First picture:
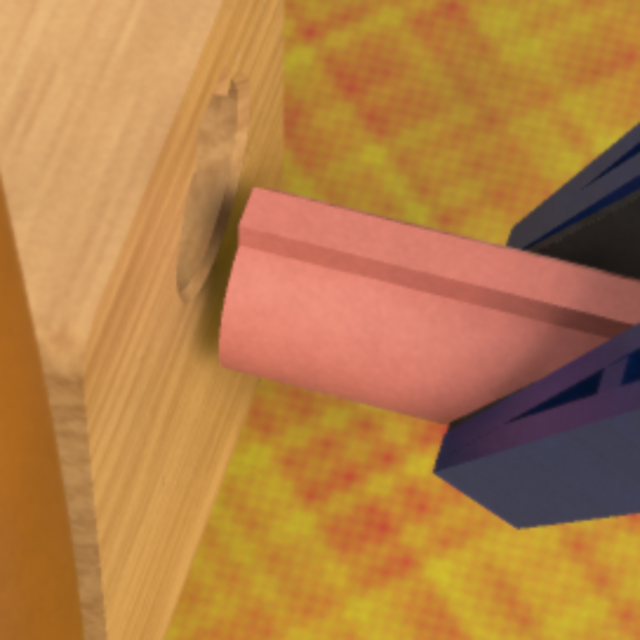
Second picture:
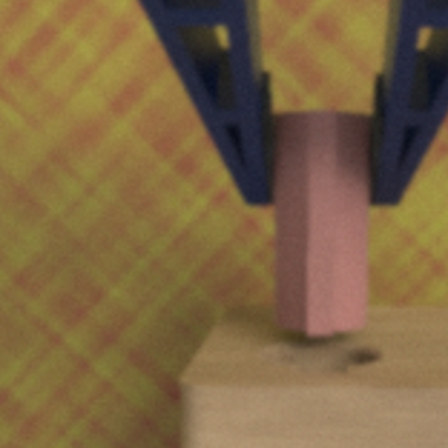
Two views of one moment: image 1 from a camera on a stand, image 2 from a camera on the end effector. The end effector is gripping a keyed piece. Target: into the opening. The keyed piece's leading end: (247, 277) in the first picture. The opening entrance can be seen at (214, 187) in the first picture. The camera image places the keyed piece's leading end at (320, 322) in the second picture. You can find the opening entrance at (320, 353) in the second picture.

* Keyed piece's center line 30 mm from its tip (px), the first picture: (539, 351)
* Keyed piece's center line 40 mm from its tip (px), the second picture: (322, 122)
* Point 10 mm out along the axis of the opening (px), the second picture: (320, 300)
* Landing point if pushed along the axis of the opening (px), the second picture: (320, 338)
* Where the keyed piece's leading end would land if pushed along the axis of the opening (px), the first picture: (216, 270)
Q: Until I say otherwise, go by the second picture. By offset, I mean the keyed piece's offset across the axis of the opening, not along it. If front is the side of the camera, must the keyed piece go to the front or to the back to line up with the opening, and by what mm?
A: To the front, 14.0 mm.
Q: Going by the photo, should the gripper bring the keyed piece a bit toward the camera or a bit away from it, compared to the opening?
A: A bit toward the camera, 14.0 mm.
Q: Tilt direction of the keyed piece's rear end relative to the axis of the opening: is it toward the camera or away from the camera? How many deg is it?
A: 0°
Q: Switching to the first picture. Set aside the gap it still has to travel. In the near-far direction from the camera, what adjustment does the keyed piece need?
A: Move it nearer the camera.
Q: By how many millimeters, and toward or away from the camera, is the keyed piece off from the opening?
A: 11.6 mm away from the camera.
